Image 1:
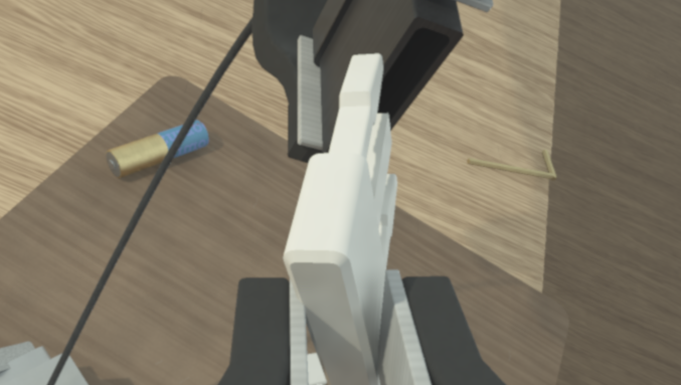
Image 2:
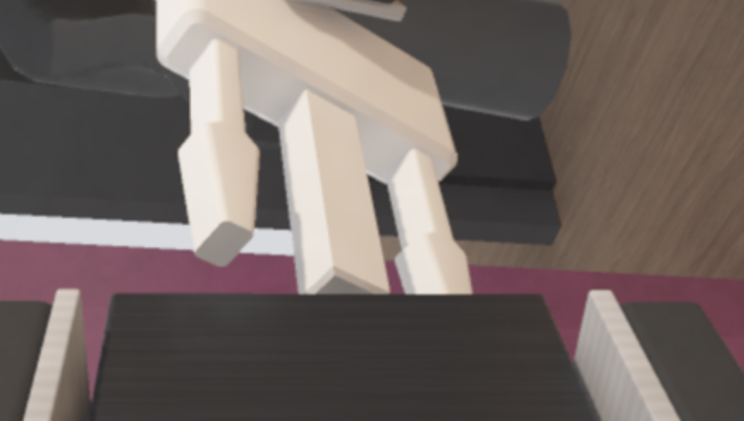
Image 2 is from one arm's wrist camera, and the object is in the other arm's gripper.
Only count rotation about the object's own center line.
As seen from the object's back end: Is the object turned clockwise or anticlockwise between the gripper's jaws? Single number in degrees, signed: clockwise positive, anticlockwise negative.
-13
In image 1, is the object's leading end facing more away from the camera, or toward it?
Away
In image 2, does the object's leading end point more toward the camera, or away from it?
Toward
